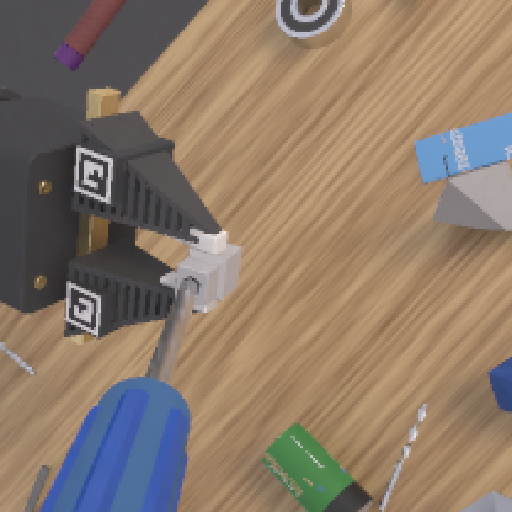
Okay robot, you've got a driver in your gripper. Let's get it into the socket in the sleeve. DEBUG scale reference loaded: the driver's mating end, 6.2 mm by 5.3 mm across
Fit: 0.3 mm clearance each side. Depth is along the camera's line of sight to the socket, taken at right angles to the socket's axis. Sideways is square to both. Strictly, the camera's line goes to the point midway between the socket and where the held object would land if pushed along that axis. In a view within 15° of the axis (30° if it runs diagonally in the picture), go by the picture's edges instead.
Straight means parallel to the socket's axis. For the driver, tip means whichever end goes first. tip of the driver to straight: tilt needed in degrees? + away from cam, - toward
-16°
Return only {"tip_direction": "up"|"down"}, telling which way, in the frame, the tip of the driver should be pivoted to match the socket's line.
{"tip_direction": "down"}
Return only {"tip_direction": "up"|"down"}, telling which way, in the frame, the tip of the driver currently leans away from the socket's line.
{"tip_direction": "up"}
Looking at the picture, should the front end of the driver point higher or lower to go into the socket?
lower
